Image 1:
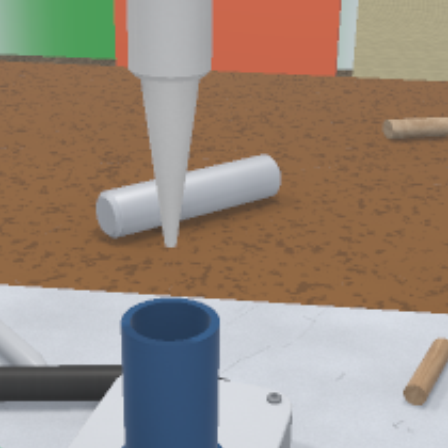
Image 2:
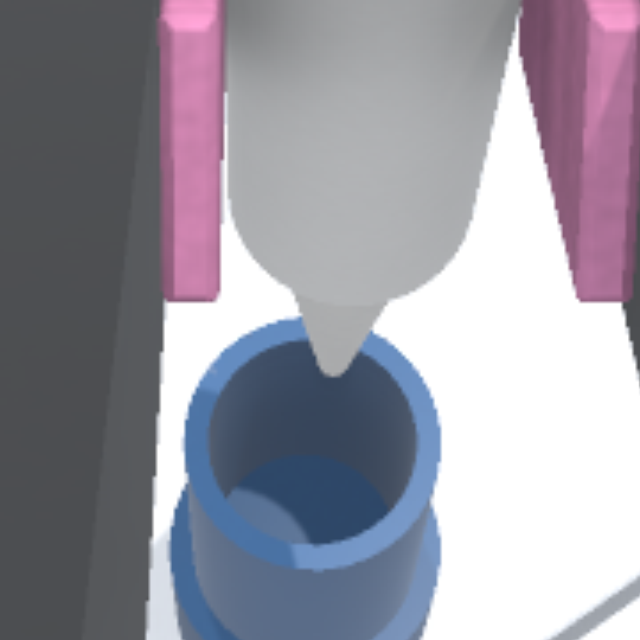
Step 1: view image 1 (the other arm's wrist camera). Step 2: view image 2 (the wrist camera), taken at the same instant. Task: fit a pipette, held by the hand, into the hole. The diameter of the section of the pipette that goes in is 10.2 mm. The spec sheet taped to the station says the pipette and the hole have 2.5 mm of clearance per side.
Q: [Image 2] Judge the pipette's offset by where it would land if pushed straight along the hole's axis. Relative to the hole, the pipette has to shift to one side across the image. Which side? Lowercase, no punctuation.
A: left
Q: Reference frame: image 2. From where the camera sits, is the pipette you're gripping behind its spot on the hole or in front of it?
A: Behind
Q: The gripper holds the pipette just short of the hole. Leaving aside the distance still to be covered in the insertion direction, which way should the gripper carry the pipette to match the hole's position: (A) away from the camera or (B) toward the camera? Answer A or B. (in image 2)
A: B
